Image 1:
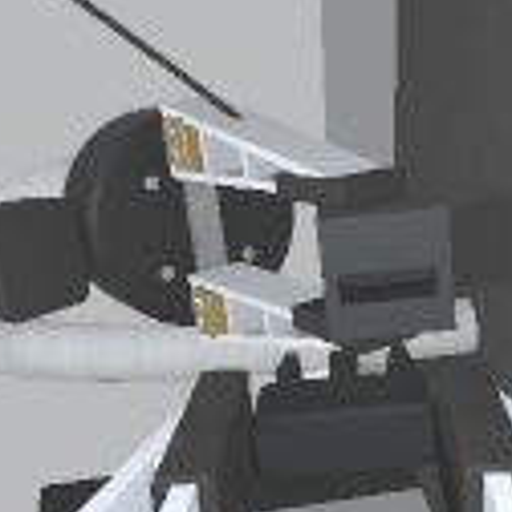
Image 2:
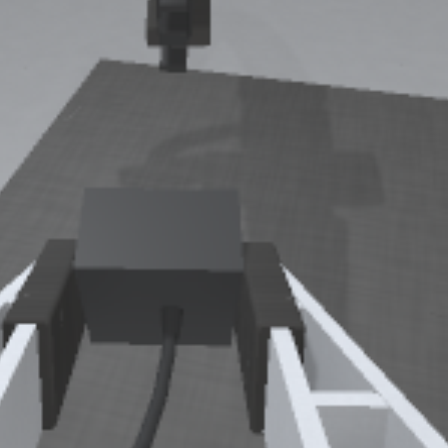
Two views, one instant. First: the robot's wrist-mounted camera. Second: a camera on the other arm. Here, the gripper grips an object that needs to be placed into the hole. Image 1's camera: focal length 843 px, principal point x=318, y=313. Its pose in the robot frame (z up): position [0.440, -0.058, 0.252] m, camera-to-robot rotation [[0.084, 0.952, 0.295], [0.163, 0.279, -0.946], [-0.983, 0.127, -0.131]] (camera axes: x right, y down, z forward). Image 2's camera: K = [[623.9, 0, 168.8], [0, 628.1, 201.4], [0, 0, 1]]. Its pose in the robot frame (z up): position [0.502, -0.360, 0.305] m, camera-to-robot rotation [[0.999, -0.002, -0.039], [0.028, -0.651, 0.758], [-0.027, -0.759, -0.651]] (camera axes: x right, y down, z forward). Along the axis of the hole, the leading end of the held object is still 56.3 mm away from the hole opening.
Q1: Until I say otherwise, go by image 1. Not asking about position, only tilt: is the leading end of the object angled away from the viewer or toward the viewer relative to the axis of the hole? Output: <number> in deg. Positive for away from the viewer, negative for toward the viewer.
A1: -0.5

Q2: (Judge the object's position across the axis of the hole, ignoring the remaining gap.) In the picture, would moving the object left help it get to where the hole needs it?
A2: No

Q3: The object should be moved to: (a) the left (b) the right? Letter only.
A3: b

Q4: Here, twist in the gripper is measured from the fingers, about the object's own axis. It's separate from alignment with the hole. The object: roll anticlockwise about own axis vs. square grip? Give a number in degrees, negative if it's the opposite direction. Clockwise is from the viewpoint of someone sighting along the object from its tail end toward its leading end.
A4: 2.9
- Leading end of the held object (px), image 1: x=345, y=366
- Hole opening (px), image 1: x=388, y=285
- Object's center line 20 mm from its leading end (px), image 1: x=345, y=410
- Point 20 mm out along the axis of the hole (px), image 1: x=392, y=309
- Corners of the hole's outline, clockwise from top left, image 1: x=336, y=275, x=437, y=265, x=439, y=296, x=340, y=305
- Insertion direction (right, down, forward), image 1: [0.03, -0.30, 0.95]
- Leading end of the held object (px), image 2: x=173, y=39
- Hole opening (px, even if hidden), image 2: x=173, y=233
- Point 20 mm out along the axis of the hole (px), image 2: x=174, y=167
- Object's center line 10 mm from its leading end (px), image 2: x=174, y=17
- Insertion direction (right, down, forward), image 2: [-0.02, 0.79, -0.62]
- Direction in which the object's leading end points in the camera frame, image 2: [-0.03, 0.79, -0.61]
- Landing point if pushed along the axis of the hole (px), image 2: x=168, y=205
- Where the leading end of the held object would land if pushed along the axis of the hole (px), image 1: x=346, y=285

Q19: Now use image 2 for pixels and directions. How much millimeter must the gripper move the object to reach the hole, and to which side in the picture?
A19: 1.2 mm to the right

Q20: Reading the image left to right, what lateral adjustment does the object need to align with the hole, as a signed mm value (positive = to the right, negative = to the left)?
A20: +1.2 mm
